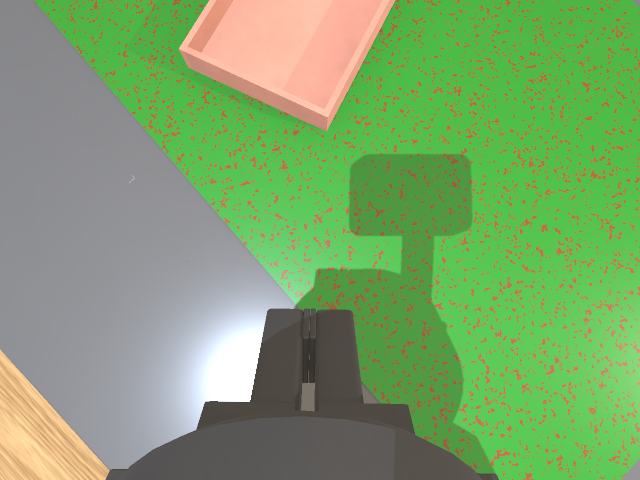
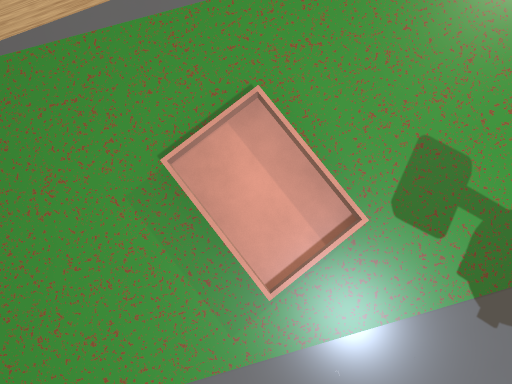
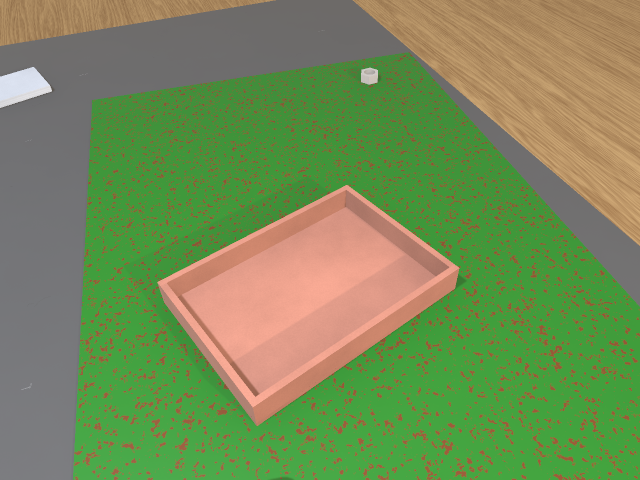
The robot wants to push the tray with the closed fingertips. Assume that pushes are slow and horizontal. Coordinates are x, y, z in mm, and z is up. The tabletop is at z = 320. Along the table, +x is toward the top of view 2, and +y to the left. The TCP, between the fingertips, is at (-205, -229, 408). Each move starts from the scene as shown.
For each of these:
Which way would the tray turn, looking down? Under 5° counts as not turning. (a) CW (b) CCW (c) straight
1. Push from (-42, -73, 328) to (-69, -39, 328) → b
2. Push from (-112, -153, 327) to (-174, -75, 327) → a
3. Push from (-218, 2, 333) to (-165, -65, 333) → b
